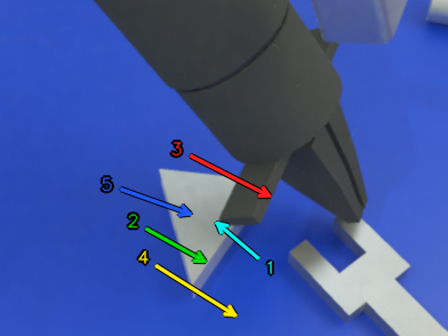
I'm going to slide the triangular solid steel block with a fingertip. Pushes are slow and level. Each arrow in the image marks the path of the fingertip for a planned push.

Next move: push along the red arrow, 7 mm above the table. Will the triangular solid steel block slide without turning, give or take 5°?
No.
